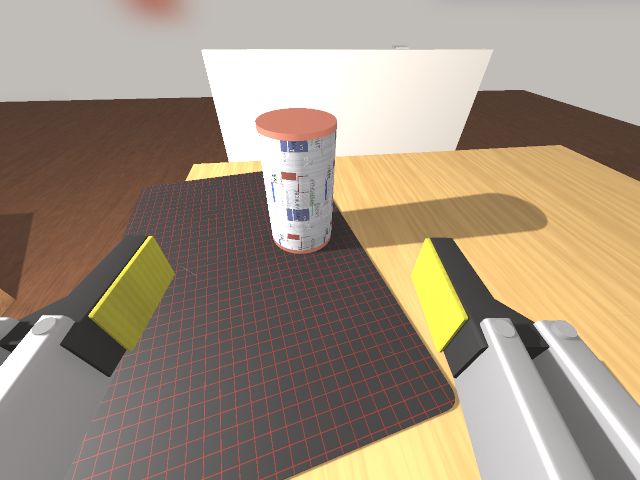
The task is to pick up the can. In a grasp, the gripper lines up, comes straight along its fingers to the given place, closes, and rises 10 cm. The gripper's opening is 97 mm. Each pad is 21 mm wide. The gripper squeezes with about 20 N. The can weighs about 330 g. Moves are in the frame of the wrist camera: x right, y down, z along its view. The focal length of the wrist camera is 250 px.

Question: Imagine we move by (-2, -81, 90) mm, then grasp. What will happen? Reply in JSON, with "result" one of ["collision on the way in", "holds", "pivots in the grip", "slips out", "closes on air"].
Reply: {"result": "slips out"}

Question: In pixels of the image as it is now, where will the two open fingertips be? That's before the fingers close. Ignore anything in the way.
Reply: (237, 139) and (367, 140)

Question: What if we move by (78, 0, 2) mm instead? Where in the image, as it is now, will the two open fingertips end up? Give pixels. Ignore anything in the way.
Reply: (368, 255) and (613, 257)

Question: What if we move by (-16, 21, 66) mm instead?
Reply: (202, 282) and (352, 283)

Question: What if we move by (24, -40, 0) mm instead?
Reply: (226, 151) and (478, 154)

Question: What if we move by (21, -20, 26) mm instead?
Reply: (241, 210) and (439, 212)
